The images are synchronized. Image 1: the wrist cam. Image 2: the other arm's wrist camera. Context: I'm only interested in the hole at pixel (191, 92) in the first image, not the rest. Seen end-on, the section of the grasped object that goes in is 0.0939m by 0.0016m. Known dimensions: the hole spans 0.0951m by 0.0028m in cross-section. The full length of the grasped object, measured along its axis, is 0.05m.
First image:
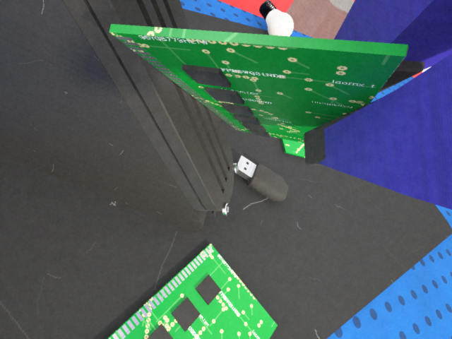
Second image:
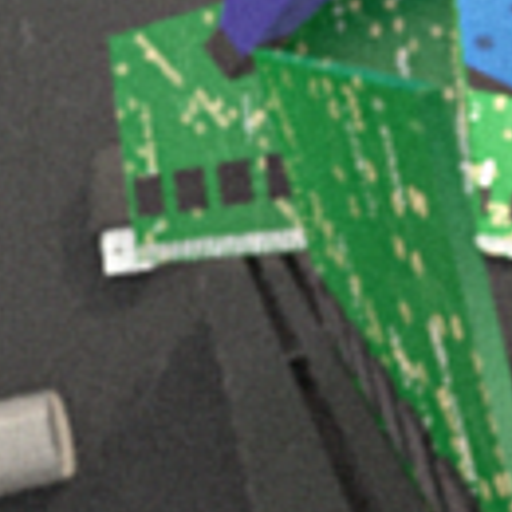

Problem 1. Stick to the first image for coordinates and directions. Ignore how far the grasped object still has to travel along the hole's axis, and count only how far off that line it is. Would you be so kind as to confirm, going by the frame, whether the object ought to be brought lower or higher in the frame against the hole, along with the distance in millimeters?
Higher, 4 mm

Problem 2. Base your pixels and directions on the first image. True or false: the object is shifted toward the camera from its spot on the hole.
False

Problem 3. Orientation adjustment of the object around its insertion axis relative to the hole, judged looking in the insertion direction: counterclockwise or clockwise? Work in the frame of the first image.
clockwise

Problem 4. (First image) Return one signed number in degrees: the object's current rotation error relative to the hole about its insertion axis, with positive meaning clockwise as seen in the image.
-39

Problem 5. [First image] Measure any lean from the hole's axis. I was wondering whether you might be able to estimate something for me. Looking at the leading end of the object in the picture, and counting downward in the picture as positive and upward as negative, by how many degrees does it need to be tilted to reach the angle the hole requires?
+14°
